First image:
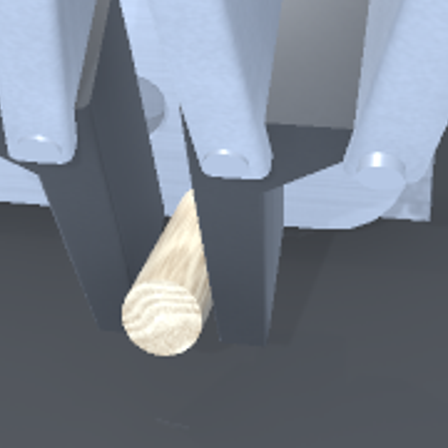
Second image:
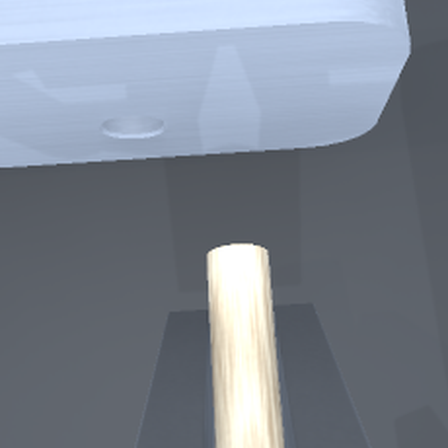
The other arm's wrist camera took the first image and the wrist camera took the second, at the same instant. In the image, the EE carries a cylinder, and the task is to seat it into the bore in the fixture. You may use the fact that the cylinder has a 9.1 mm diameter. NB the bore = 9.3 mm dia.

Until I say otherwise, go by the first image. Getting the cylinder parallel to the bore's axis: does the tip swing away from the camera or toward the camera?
Toward
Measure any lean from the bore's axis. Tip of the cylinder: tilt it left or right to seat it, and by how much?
Left by 3°
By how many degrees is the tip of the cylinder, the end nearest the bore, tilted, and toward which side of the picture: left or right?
3° to the right
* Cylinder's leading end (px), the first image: (212, 217)
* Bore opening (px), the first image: (130, 109)
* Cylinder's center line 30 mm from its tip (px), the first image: (170, 300)
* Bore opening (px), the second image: (133, 127)
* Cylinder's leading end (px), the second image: (237, 254)
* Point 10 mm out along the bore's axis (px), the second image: (134, 192)
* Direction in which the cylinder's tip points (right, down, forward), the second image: [-0.04, -0.87, 0.49]
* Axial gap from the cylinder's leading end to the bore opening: 19.2 mm
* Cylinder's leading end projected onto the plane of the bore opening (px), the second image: (229, 132)
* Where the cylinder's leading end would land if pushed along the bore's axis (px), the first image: (235, 151)
